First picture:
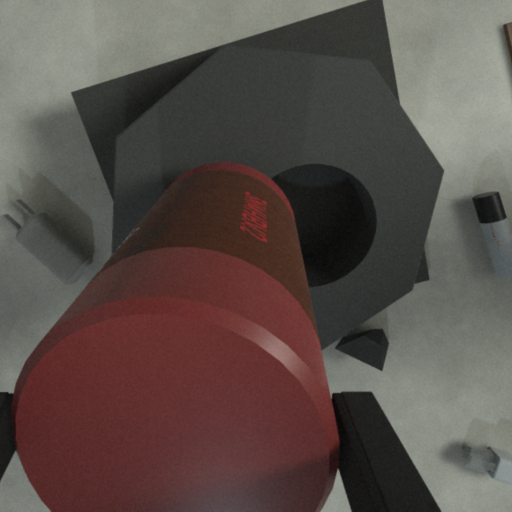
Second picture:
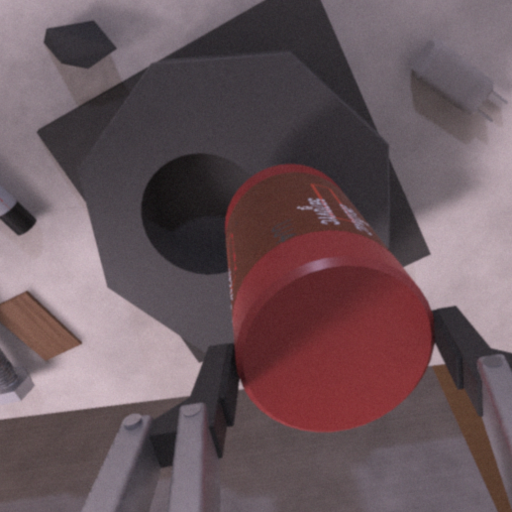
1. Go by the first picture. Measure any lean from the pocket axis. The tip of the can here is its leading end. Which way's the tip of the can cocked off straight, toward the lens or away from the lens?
Away
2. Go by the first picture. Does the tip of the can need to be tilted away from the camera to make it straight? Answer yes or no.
no
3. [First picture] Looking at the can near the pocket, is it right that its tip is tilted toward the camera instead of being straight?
No
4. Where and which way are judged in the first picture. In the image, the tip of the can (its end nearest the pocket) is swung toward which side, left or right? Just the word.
right
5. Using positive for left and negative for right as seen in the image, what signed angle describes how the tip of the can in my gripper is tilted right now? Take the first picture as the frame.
-6°
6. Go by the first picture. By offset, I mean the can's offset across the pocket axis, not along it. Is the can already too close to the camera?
Yes
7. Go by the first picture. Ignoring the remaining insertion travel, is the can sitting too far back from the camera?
No.
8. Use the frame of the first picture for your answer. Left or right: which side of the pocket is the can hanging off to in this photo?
left
